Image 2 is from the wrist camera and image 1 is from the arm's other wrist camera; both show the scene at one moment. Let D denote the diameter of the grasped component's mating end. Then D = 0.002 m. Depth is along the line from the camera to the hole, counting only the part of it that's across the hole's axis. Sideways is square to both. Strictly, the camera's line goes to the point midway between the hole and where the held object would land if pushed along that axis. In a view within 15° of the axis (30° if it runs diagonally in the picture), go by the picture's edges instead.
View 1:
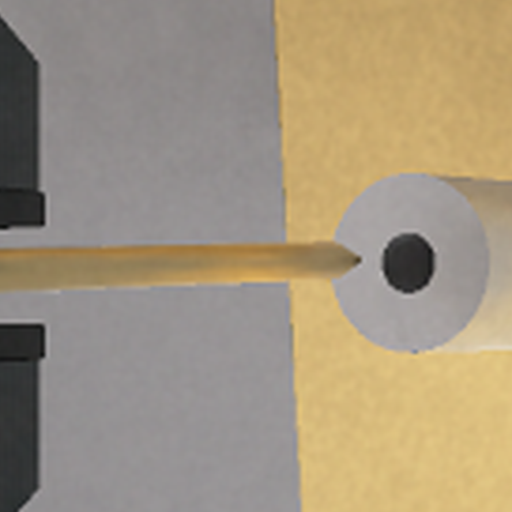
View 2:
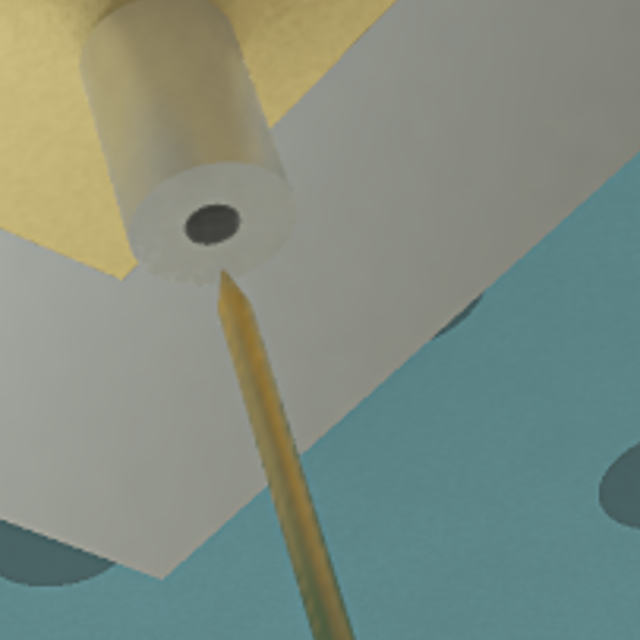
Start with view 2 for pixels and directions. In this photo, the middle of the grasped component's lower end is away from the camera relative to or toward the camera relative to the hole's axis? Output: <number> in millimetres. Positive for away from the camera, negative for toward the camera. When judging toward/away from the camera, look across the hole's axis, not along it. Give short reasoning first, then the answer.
View 2: tip at (223, 271), hole at (212, 224)
View 1: tip at (359, 259), hole at (408, 263)
Let g be the gap along the axis, d the offset away from view 2's camera, and s the offset to the right in view 2
s ≈ -0.2 mm
In view 2 it looks 2.7 mm out along the axis: 0.71 g + 0.7 d = 2.7
In view 1 it looks 2.6 mm out along the axis: 0.47 g - 0.74 d - 0.48 s = 2.6
Solving: g = 4.4 mm, d = -0.6 mm
Final answer: -0.6
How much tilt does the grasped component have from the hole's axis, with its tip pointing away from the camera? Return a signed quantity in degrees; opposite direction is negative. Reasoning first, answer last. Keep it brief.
If it were straight, the grasped component would be seen about 46° from end-on
It's seen about 48° from end-on
Its rear end leans 48 - 46 = 2° away from the camera, so its tip points toward the camera
Final answer: -2
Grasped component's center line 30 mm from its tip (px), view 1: (36, 269)
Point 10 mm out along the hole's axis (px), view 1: (316, 260)
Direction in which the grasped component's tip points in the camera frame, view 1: [0.54, -0.03, 0.84]
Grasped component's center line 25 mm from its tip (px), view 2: (330, 627)
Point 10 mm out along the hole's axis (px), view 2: (252, 346)
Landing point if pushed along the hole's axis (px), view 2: (206, 219)
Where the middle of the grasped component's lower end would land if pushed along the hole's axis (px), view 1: (399, 260)
